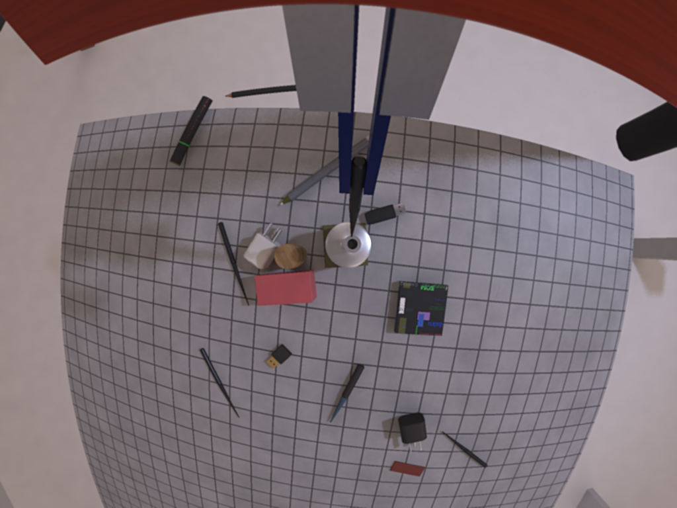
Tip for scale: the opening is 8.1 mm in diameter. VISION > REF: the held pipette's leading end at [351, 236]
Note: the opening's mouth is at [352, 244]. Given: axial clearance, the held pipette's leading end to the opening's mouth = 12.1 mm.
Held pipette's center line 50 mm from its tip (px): [354, 210]
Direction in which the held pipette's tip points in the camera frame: [0.01, 0.24, 0.97]
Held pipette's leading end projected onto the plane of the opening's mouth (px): [350, 236]
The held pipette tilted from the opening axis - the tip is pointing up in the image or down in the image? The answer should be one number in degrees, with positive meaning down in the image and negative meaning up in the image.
+15
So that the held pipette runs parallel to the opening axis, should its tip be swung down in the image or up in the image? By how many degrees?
Up, 15°
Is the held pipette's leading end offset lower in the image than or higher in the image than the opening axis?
Higher
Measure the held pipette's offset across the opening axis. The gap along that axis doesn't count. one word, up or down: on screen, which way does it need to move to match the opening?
down
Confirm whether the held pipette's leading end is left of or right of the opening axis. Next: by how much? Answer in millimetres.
Left, 1.5 mm
